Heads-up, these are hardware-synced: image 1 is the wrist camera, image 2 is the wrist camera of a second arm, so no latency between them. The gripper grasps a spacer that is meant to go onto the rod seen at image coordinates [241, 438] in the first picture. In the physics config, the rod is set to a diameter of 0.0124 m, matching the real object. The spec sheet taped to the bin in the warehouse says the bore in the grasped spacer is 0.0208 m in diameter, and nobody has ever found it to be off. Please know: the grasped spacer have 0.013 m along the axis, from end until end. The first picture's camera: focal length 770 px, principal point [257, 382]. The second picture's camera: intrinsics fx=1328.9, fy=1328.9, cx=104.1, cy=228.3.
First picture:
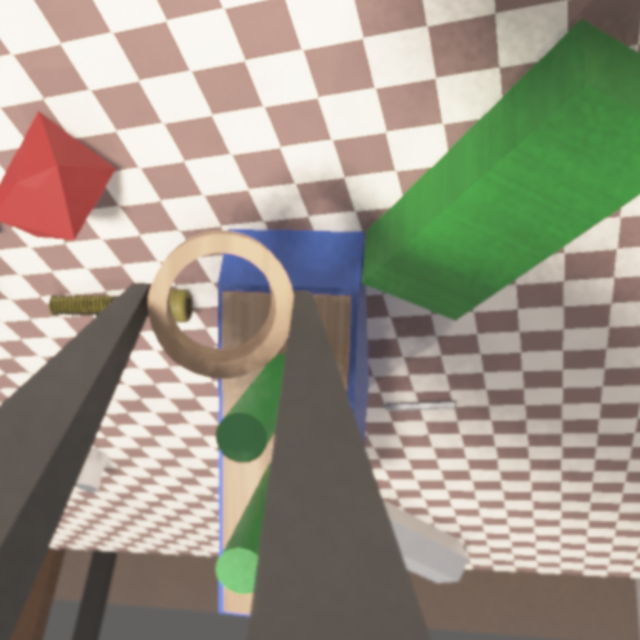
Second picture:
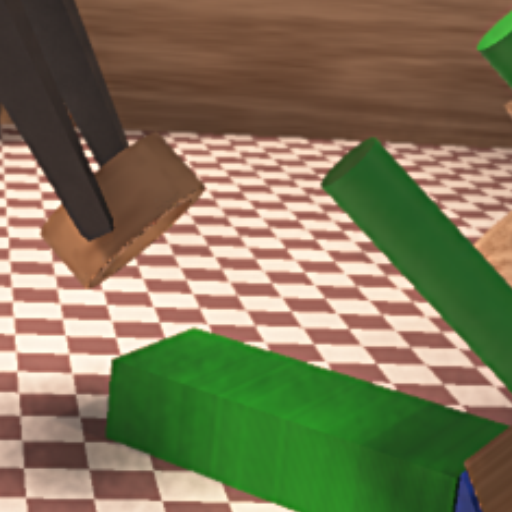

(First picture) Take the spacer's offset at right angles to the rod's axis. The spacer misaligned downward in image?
No

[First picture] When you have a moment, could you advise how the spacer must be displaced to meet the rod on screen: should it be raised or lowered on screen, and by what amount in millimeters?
Lowered, 35 mm

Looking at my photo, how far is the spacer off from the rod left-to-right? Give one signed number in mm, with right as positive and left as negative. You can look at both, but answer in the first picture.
-1 mm

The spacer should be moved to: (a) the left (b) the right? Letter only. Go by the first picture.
b

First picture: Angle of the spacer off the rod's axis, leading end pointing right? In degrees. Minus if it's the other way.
-14

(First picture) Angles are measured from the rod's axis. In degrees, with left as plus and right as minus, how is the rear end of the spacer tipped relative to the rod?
-14°

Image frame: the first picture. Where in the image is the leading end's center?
[221, 298]

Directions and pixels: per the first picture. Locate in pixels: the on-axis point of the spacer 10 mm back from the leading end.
[221, 306]

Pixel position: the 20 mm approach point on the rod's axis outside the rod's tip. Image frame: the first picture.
[220, 468]

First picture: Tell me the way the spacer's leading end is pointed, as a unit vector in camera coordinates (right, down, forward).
[-0.05, -0.25, 0.97]

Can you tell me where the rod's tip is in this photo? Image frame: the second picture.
[347, 162]

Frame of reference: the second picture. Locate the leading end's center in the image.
[146, 239]

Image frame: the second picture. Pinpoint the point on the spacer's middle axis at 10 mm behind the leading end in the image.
[109, 196]

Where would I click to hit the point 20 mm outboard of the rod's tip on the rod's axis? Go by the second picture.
[269, 76]

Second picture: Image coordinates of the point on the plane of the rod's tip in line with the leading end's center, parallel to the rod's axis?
[198, 293]

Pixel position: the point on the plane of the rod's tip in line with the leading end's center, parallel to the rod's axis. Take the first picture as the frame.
[235, 289]

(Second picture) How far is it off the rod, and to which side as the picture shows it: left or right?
34 mm to the left

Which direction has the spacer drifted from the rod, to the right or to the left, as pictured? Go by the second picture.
It has drifted to the left.
